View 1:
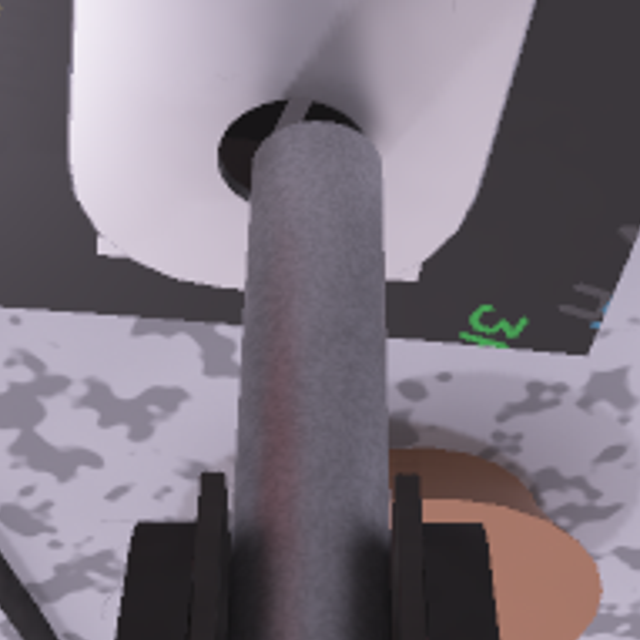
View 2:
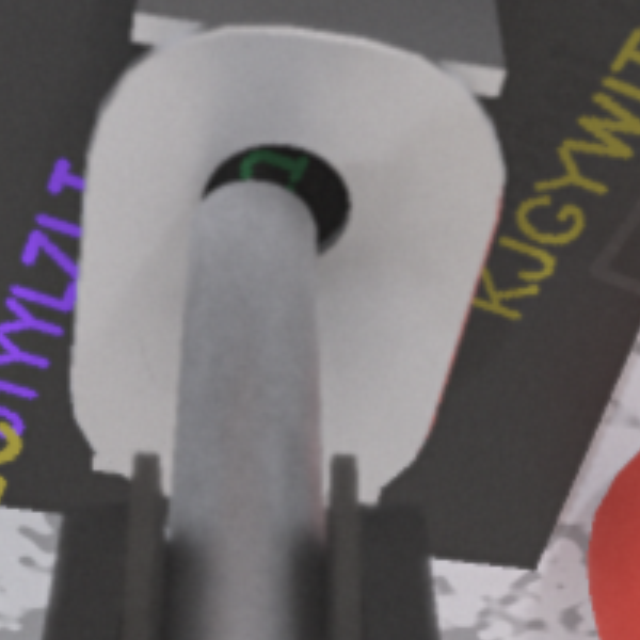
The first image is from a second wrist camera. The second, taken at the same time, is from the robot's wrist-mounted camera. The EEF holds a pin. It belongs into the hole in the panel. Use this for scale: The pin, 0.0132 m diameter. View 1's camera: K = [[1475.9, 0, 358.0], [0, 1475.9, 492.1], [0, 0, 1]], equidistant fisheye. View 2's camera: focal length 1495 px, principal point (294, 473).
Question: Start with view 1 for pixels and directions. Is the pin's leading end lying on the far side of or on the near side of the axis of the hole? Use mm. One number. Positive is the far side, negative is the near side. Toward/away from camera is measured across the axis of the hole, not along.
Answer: -1.3

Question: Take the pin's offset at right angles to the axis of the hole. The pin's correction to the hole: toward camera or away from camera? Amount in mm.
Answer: Away from camera, 1.3 mm.

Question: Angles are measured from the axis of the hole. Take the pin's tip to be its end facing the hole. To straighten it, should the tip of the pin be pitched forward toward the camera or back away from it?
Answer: The tip should be pitched back away from the camera.

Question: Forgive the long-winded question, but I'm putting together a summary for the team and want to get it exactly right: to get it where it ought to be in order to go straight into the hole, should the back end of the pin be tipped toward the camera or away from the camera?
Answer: Toward

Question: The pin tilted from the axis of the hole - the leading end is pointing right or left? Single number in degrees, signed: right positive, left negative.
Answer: +1

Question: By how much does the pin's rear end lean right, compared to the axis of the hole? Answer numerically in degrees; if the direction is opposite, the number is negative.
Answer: -1
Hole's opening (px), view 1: (293, 158)
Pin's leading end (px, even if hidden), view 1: (317, 157)
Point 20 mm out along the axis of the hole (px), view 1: (293, 297)
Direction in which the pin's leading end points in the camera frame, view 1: [0.00, -0.83, 0.56]
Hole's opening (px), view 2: (276, 207)
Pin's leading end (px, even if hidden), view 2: (252, 225)
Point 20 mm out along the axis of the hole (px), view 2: (271, 331)
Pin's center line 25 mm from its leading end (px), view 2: (249, 380)
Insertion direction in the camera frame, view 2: [0.02, -0.72, 0.69]
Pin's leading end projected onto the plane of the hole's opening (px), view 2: (252, 217)
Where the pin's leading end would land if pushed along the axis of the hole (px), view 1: (317, 148)
